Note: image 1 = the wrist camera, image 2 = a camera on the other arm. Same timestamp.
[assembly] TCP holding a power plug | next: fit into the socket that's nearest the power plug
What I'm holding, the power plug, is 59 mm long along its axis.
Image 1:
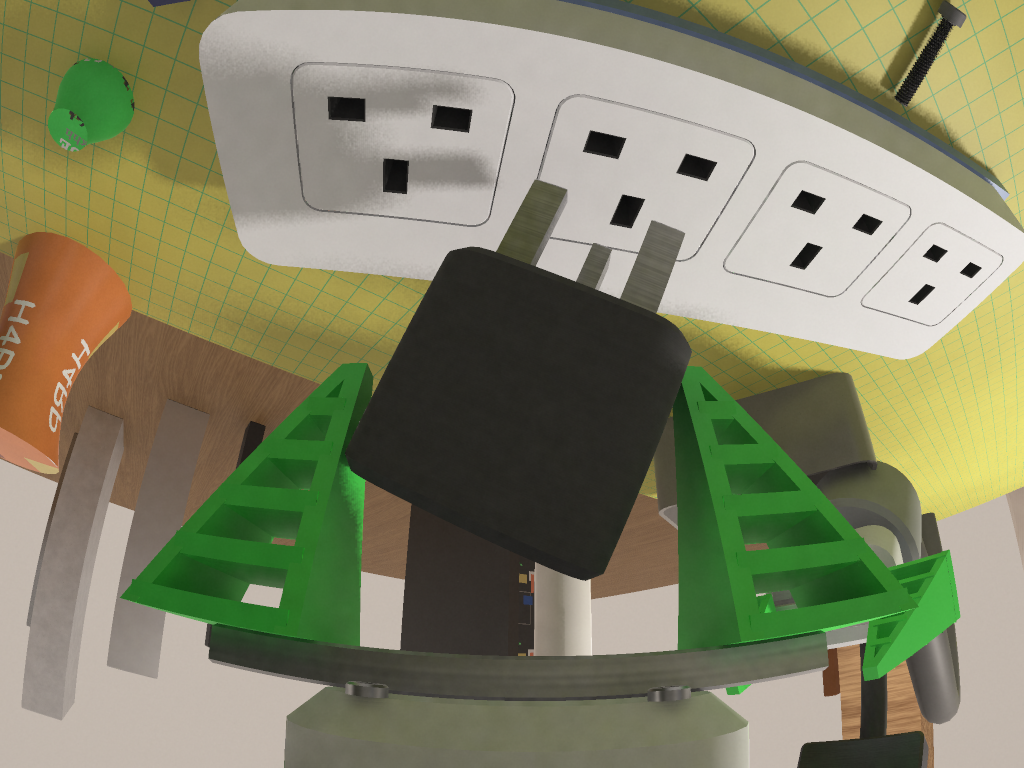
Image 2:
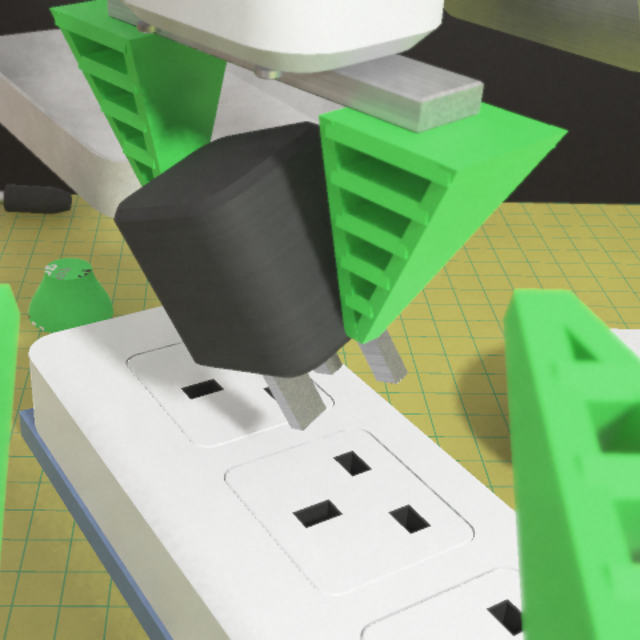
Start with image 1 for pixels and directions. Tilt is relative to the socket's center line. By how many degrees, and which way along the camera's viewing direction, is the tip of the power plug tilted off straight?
10° toward the camera
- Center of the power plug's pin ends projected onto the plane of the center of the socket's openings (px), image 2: (325, 473)
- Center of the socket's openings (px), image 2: (345, 503)
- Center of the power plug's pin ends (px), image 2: (332, 399)
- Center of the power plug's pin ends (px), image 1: (604, 235)
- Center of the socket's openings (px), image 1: (637, 188)
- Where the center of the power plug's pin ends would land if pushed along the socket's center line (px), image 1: (595, 172)
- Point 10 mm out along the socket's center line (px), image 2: (349, 467)
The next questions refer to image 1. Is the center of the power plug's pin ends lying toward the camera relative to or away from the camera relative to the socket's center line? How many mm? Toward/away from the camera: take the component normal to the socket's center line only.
7 mm toward
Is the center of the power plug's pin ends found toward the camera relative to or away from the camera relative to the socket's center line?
Toward
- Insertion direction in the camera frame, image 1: [0.02, -0.85, 0.52]
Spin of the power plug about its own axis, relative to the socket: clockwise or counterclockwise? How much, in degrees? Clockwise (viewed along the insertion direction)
11° counterclockwise
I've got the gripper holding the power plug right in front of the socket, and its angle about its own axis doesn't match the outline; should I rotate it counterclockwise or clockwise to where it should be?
Rotate it 11° clockwise.
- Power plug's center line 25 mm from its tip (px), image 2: (283, 306)
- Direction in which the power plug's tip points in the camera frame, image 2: [0.45, 0.82, 0.35]
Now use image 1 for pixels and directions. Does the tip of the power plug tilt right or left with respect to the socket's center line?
Right
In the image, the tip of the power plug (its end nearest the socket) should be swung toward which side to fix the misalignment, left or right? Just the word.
left
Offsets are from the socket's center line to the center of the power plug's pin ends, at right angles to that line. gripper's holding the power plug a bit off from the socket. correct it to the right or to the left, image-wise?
to the right
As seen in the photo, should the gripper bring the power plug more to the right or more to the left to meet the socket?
It should bring it more to the right.
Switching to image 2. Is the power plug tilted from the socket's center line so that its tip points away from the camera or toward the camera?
Toward
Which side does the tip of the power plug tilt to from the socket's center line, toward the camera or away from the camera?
Toward
